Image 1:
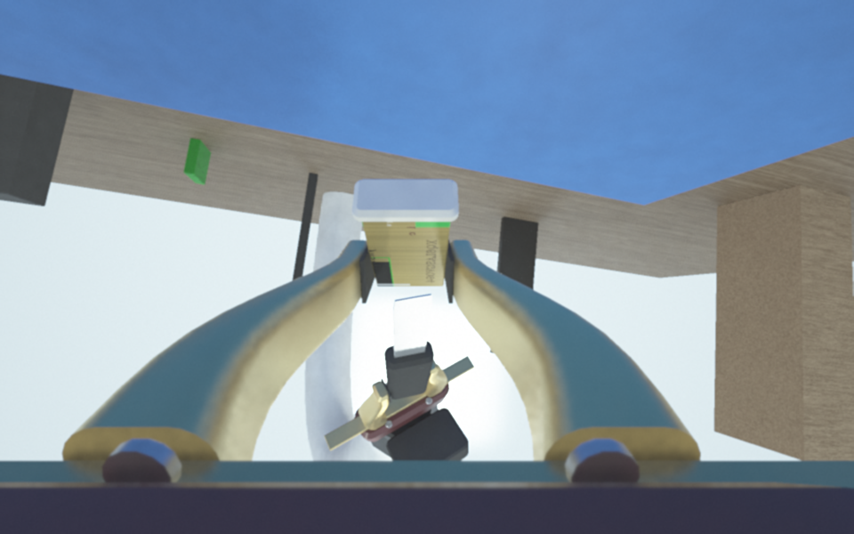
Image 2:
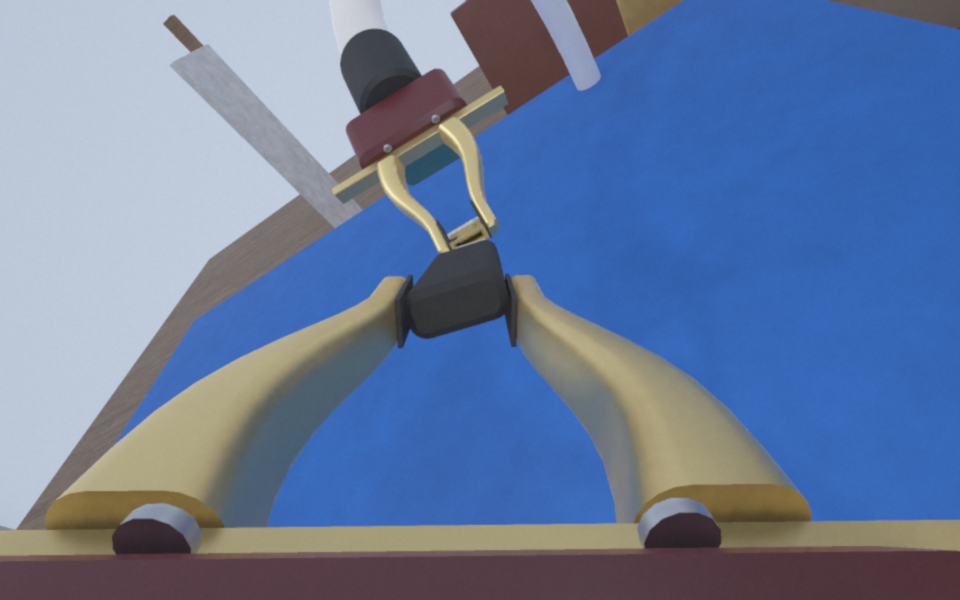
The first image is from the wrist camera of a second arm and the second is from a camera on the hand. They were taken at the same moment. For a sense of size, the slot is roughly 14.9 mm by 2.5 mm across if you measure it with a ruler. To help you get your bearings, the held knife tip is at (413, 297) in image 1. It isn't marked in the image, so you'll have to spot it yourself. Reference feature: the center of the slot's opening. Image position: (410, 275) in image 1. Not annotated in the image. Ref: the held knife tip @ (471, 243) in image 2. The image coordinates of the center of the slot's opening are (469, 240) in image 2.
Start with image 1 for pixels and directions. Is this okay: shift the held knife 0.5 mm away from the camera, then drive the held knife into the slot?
No. Swing the held knife's rear end 3° right and 3° away from the camera, pivoting on its tip. Turn it 12° counterclockwise, as seen from its rear end. Then make that move, and slide it straight in.
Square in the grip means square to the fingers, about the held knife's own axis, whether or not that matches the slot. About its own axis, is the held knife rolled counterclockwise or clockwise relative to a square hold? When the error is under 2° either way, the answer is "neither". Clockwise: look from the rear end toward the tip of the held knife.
counterclockwise
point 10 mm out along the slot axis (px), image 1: (411, 289)
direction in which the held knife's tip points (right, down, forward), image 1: [0.05, -0.53, -0.85]
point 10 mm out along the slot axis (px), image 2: (470, 243)
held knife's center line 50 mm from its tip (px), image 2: (467, 259)
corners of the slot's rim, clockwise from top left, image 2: (456, 246), (481, 231), (483, 235), (458, 250)
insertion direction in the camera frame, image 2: [-0.05, -0.26, 0.96]
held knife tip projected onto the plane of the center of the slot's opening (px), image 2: (470, 239)
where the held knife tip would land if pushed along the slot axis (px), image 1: (412, 277)
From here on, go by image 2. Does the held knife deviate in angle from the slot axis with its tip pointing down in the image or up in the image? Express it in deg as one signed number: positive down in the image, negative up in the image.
1
